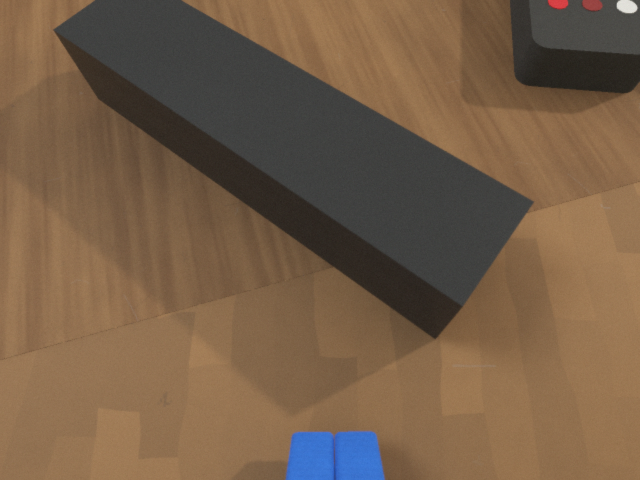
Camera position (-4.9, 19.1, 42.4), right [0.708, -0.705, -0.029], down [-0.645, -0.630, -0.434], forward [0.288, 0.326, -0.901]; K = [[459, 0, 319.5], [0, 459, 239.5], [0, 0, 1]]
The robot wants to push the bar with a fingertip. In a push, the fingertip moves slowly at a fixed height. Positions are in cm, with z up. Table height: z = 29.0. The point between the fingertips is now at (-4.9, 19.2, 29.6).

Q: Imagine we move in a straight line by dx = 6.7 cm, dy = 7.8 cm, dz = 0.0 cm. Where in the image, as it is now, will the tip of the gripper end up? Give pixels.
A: (307, 132)

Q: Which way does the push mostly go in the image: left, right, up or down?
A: up

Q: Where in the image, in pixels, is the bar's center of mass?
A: (270, 139)

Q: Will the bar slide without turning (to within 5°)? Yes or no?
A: No
